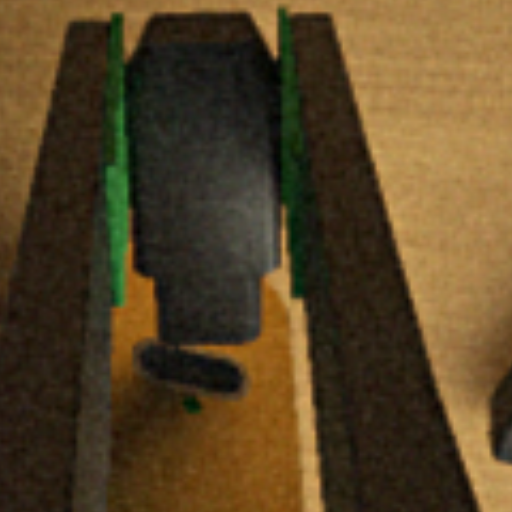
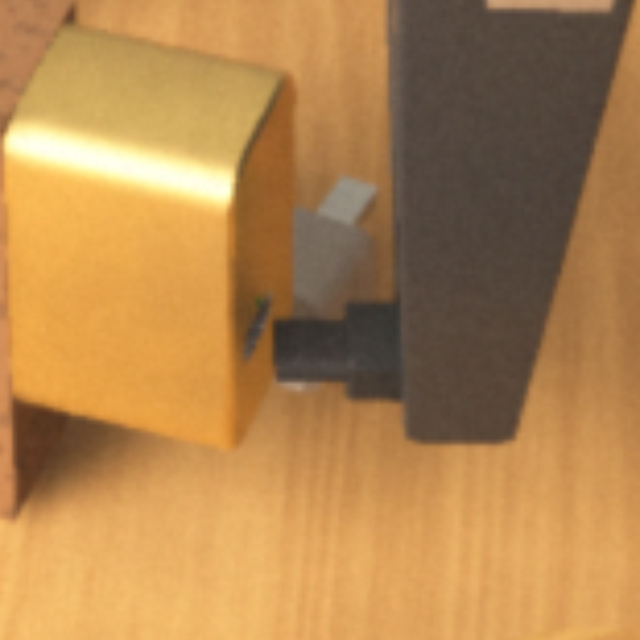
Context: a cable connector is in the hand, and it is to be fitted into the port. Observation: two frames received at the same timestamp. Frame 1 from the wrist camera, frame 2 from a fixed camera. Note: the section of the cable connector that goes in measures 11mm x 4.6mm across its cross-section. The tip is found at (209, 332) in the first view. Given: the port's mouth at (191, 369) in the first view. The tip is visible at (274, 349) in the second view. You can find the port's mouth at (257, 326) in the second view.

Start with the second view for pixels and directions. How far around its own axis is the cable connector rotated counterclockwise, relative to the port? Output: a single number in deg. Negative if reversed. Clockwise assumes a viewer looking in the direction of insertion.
0
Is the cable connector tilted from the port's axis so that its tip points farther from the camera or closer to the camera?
closer
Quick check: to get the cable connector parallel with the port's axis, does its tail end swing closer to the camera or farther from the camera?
closer
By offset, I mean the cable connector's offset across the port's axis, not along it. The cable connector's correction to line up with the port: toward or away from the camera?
Toward
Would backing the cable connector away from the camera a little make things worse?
Yes
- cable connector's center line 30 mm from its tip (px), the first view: (202, 95)
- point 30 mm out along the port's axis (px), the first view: (292, 154)
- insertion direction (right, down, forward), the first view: [-0.34, 0.78, 0.52]
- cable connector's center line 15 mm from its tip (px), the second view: (375, 351)
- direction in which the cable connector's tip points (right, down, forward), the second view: [-0.99, -0.02, -0.11]
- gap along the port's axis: 2.9 mm
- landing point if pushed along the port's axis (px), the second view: (255, 345)
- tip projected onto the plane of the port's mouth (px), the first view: (200, 351)
